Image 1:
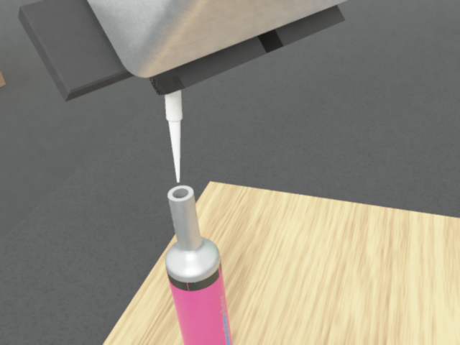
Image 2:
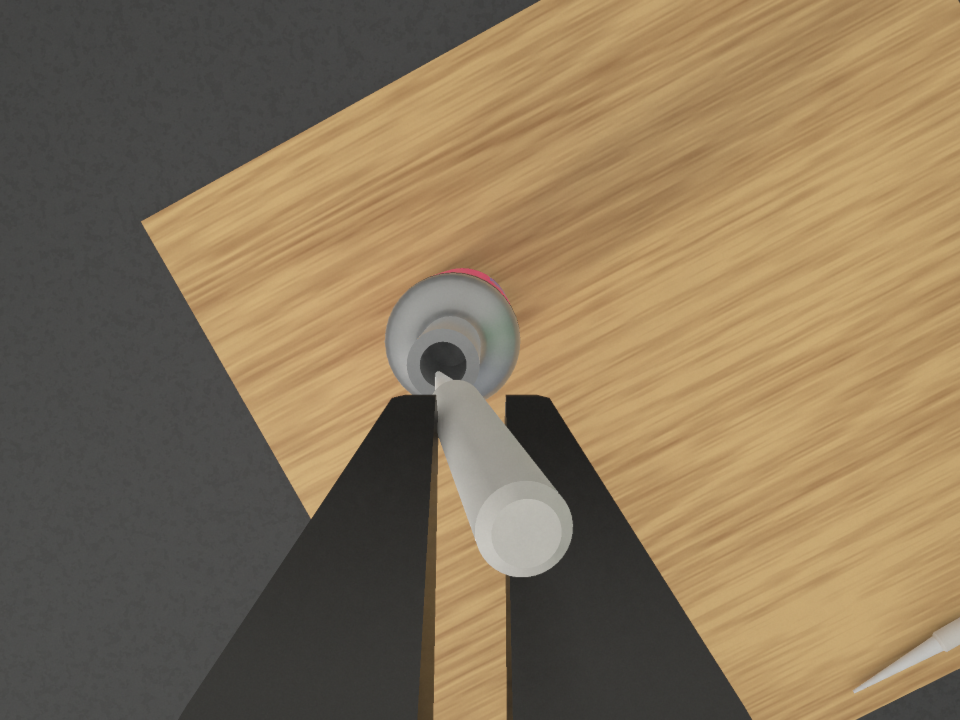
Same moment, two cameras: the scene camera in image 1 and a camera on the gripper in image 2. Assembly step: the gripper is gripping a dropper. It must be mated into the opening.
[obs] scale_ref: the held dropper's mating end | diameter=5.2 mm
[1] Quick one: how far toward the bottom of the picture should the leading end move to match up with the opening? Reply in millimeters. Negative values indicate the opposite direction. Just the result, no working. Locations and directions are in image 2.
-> -1
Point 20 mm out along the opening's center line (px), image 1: x=174, y=158
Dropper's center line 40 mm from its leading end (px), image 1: x=173, y=101
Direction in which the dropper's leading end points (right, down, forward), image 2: [-0.12, -0.11, 0.99]

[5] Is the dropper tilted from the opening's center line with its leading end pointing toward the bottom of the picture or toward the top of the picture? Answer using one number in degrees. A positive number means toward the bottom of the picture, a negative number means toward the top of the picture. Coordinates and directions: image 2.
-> 0
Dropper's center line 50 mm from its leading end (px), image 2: x=470, y=433
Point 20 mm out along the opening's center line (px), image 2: x=436, y=381
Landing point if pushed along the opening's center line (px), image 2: x=440, y=368
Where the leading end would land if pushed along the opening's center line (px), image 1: x=180, y=194
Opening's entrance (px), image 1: x=180, y=193
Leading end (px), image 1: x=178, y=181

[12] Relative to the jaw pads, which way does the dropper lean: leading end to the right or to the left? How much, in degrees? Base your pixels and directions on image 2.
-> Left, 7°
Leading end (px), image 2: x=438, y=374
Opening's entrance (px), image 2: x=443, y=365

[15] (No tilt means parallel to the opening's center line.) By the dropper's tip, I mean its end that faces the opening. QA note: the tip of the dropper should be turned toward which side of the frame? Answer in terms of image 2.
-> Right

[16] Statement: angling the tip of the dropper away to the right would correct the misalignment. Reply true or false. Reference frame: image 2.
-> true

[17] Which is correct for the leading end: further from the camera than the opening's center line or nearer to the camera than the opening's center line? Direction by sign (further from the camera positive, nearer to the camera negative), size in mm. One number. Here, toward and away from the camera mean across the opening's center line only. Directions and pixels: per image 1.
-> -1

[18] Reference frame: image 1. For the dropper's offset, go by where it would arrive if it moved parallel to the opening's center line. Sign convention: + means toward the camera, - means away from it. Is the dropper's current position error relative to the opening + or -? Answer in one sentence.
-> The error is +.
